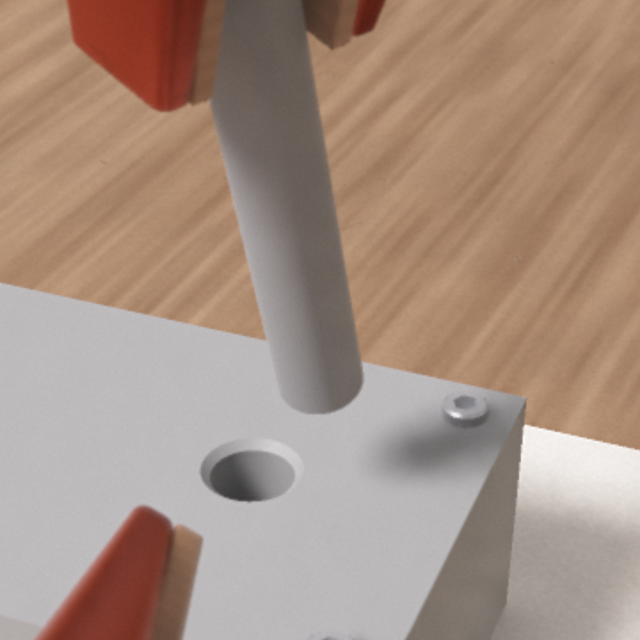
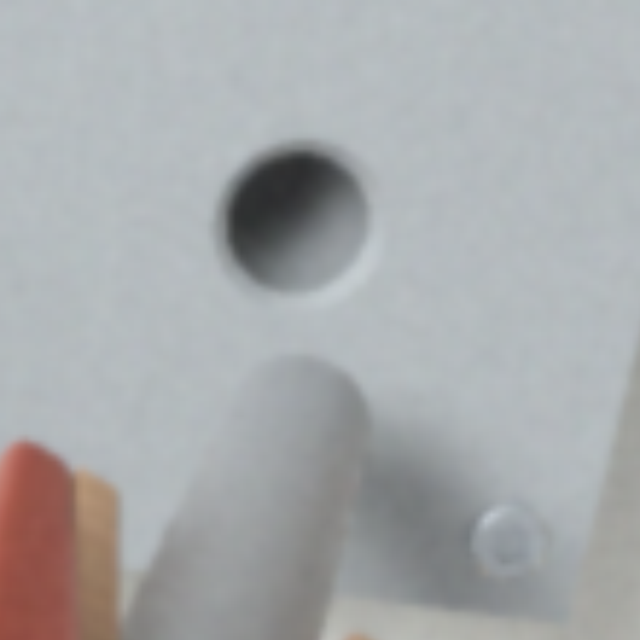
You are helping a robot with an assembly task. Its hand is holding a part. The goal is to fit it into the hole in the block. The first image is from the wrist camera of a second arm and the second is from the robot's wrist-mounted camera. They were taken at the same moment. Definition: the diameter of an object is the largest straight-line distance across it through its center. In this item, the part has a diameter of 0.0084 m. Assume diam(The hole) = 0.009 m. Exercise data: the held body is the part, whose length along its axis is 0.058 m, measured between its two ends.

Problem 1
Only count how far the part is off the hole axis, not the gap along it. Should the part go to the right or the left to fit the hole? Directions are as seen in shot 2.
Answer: It should go to the right.

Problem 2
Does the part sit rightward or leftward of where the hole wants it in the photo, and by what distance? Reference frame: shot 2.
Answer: Leftward, 2.8 mm

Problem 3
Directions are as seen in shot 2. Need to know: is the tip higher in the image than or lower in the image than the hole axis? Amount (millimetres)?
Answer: Lower, 8.0 mm

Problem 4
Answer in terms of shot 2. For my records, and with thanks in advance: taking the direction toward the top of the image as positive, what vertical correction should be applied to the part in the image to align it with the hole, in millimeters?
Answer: +8.0 mm

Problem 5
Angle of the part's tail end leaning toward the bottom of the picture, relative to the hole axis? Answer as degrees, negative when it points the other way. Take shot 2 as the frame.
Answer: -4
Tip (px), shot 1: (320, 380)
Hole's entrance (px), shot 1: (252, 469)
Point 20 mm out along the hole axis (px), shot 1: (244, 303)
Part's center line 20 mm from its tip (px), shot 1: (290, 230)
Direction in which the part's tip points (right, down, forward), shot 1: [0.10, 0.53, 0.84]
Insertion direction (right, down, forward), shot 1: [-0.02, 0.74, 0.67]
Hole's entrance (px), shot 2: (300, 227)
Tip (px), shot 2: (298, 426)
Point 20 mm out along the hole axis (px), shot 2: (374, 318)
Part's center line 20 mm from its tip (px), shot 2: (261, 526)
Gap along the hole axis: 14.1 mm
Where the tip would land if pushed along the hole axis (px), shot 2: (253, 353)
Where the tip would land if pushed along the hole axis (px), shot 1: (321, 494)
